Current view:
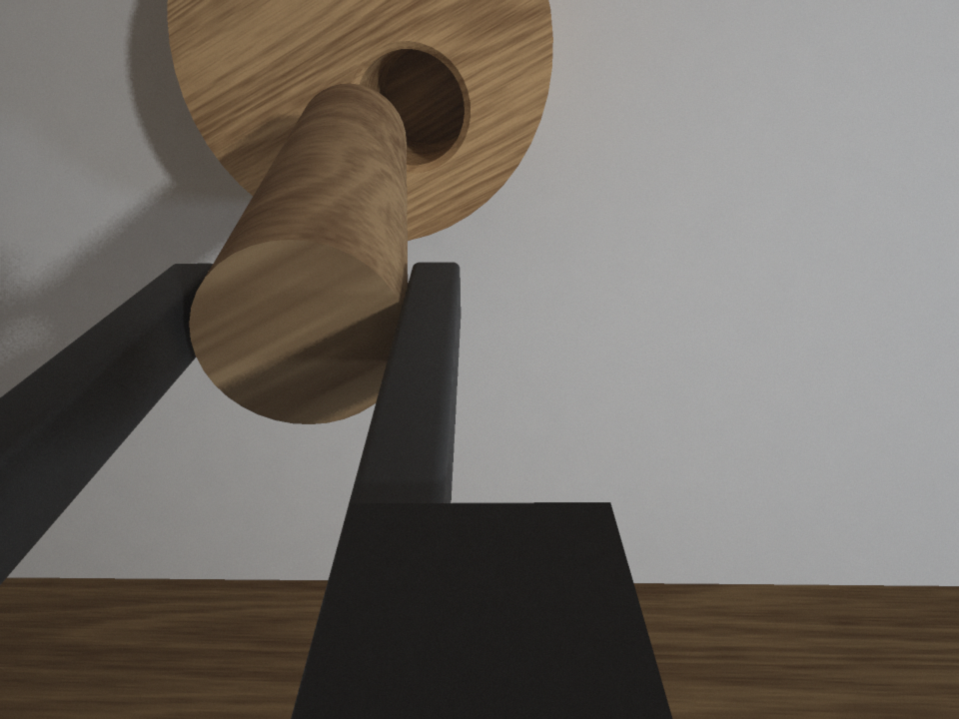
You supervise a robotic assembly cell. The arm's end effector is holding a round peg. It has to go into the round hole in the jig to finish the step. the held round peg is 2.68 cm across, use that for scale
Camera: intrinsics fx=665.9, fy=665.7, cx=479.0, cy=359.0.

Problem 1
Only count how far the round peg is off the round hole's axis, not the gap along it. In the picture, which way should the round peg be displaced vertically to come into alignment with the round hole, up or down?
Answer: Up
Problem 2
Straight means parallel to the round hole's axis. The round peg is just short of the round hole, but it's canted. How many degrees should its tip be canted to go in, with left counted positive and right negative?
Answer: -10°
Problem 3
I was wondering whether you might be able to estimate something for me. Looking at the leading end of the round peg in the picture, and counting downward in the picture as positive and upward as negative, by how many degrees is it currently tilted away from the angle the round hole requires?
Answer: -6°
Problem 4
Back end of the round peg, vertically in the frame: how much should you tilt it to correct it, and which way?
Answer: 6°, up
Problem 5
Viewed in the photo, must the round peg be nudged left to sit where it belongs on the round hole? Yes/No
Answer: No
